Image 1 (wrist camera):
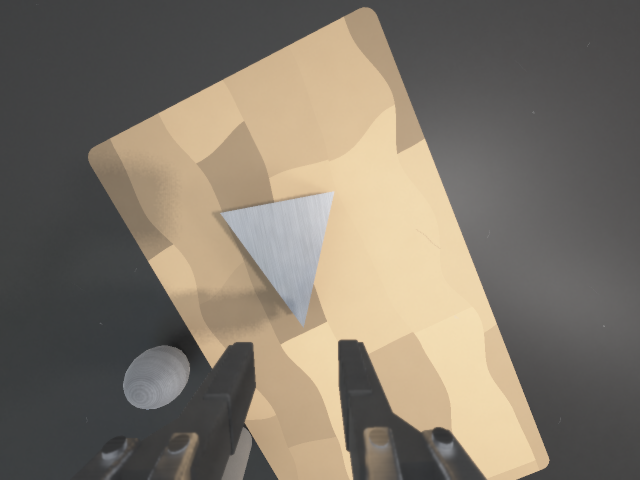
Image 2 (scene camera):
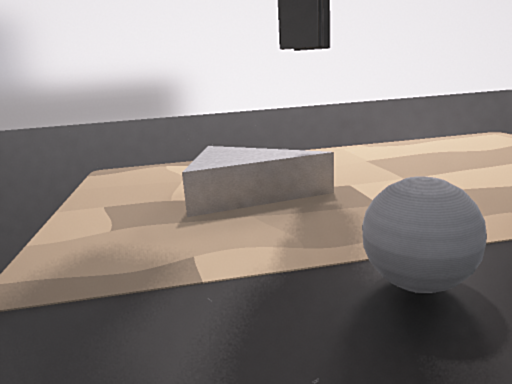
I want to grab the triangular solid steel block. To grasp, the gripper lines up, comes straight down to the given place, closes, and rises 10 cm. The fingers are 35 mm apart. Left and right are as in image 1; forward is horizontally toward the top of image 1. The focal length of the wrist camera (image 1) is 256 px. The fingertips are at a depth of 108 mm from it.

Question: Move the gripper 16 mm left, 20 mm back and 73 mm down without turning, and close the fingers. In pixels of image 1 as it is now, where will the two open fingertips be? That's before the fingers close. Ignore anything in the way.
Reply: [258, 325] and [307, 324]

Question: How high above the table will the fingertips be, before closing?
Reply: 11 mm

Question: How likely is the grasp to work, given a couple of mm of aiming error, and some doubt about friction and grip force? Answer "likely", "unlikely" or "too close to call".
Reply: unlikely
